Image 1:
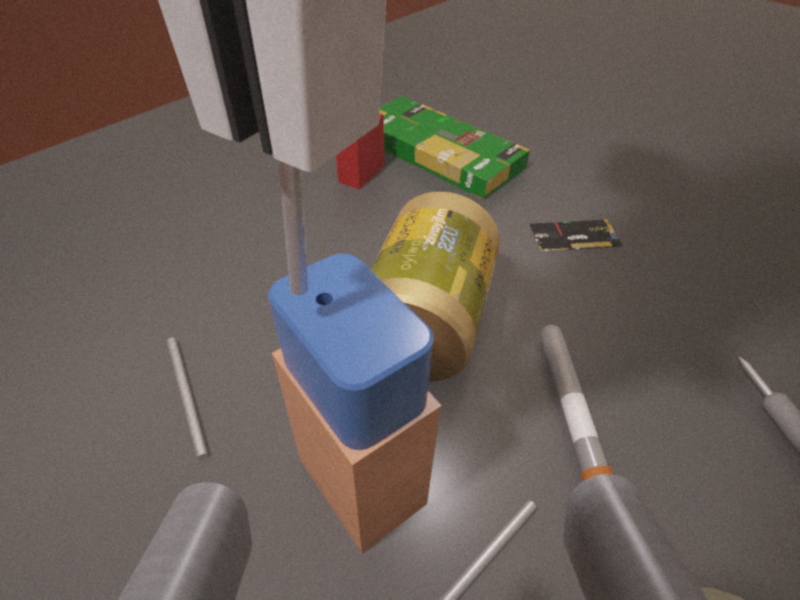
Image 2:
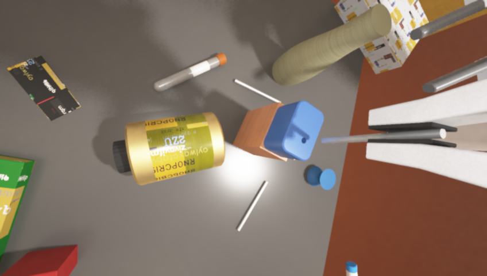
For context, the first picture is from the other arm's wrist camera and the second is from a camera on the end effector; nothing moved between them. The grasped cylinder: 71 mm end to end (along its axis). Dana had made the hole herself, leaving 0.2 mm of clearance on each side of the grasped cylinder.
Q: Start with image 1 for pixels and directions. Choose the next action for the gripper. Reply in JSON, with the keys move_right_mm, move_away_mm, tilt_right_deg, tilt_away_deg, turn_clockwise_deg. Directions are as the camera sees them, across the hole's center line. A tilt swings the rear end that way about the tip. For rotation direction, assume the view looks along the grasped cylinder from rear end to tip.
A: {"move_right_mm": 6.0, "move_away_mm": 6.9, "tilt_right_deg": -4, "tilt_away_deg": 1, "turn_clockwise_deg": 0}
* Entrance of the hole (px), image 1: [324, 298]
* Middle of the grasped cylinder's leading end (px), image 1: [299, 288]
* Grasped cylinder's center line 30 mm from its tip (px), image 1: [291, 186]
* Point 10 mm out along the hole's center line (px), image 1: [320, 272]
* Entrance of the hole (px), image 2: [303, 140]
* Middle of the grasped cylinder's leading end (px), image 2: [323, 140]
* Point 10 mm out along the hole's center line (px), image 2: [312, 140]
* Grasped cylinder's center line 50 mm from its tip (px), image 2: [392, 136]
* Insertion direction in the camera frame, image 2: [-0.38, 0.00, 0.92]
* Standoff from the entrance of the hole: 11.9 mm
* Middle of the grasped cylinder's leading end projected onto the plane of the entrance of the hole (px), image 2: [312, 140]
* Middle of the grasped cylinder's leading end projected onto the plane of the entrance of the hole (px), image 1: [304, 320]
